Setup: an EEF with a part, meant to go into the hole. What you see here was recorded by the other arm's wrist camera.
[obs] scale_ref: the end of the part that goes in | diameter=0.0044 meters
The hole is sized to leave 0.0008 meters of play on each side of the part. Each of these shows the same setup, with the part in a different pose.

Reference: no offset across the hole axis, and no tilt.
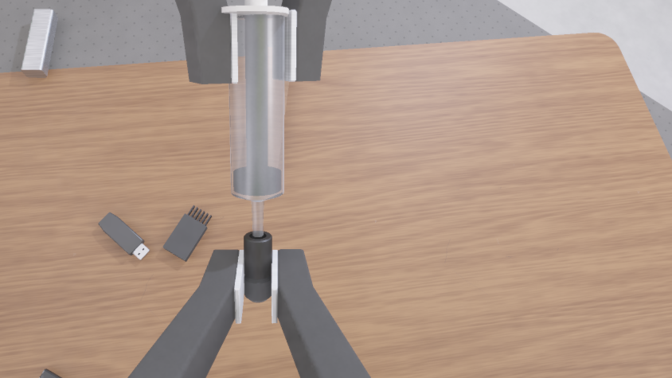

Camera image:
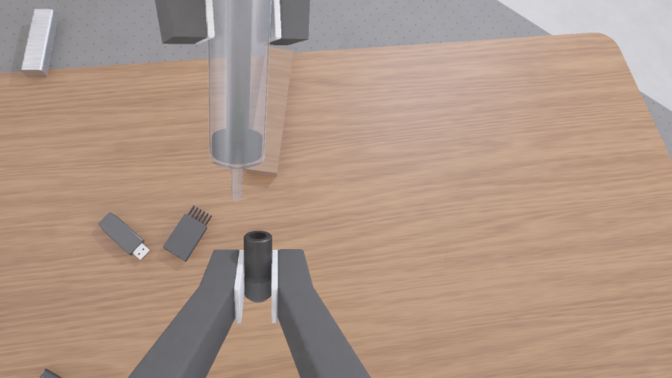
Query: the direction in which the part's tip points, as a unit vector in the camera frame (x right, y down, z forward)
[-0.05, 0.92, 0.40]

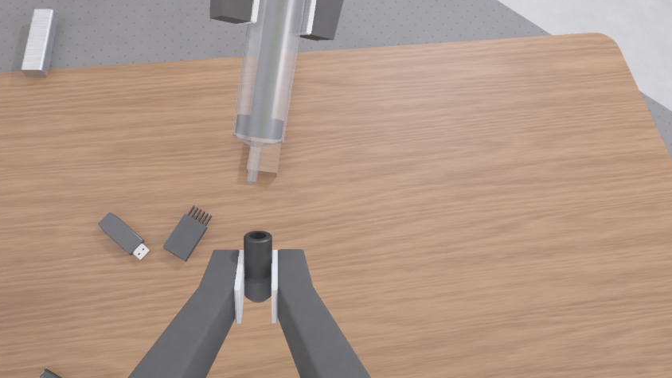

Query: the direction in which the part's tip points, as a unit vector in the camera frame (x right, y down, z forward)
[-0.15, 0.98, 0.14]

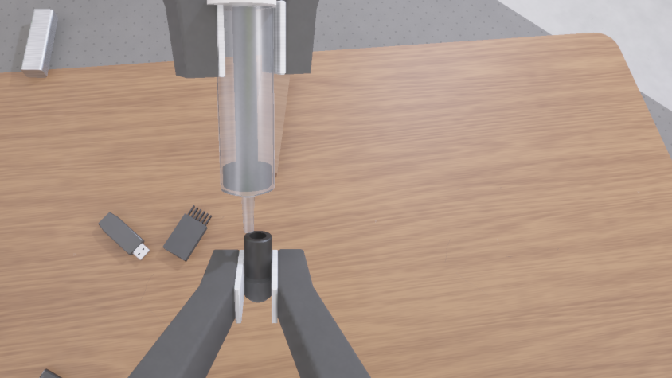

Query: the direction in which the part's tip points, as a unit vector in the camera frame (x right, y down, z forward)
[0.00, 0.97, 0.23]

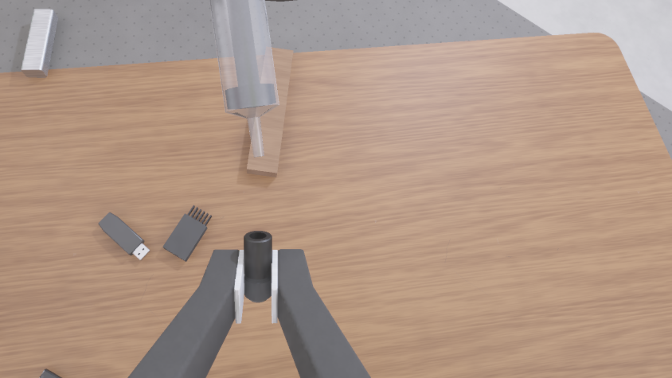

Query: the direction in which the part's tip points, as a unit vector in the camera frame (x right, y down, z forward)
[0.14, 0.99, 0.02]

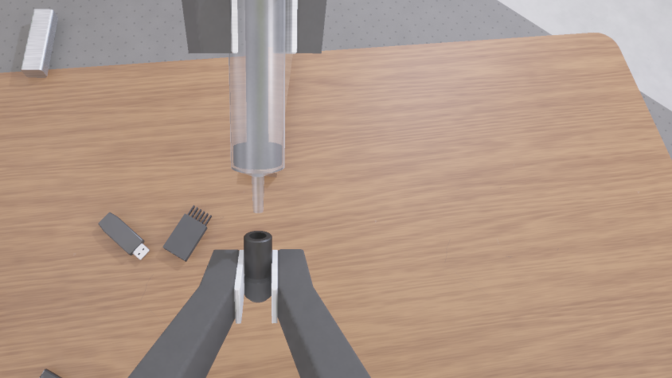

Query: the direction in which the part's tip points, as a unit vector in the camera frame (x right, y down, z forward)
[0.00, 0.98, 0.21]

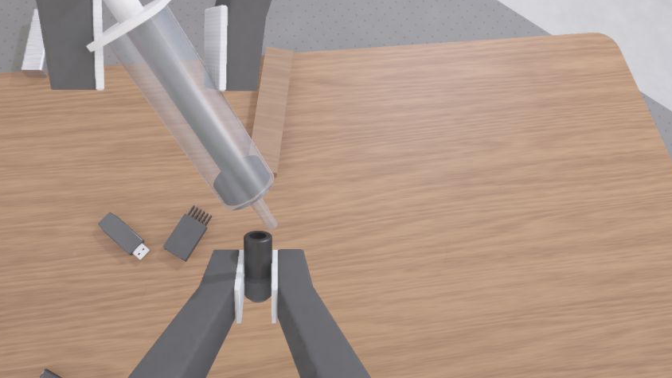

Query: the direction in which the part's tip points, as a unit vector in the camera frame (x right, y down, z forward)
[0.46, 0.78, 0.42]

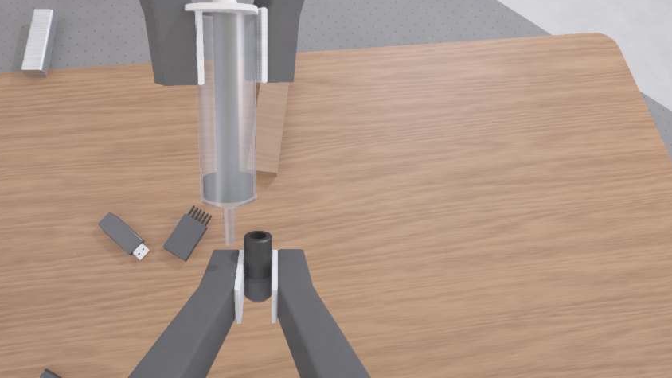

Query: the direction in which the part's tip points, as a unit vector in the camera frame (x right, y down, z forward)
[0.00, 0.98, 0.21]
